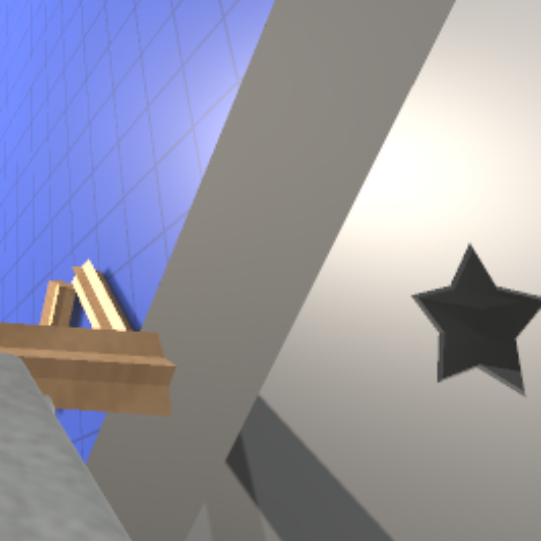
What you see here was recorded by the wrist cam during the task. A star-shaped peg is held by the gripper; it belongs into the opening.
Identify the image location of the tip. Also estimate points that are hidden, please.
(159, 375)
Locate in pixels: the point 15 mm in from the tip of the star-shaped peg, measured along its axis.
(46, 368)
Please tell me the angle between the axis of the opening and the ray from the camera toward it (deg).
45°
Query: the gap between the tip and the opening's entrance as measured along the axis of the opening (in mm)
5.8 mm
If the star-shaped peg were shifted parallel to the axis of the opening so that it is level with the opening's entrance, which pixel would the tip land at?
(201, 382)
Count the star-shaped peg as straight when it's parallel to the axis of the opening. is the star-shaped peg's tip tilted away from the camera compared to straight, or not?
no
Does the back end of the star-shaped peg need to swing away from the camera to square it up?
No
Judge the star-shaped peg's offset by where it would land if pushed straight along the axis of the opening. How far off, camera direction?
39.8 mm too far from the camera.
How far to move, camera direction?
39.8 mm toward the camera.
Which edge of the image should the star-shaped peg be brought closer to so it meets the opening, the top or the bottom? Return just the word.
top
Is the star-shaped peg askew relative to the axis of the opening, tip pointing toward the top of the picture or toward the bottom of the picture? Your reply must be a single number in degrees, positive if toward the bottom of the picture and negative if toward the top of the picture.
-6
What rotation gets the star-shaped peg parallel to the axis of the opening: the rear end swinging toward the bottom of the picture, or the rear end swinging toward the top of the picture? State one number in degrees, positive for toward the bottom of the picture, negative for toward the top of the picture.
-6
